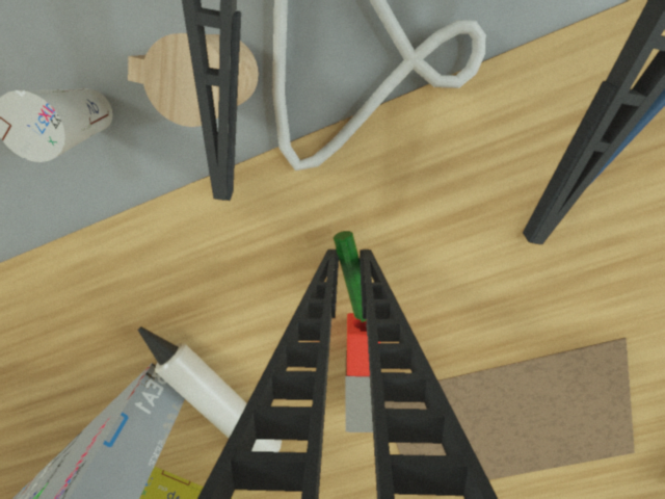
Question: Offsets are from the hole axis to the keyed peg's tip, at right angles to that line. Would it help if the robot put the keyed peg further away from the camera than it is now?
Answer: Yes
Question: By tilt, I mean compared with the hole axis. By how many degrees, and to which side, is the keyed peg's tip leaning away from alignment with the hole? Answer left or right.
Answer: 13 degrees, right
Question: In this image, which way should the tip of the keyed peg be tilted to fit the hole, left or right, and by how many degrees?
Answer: Left, 13 degrees
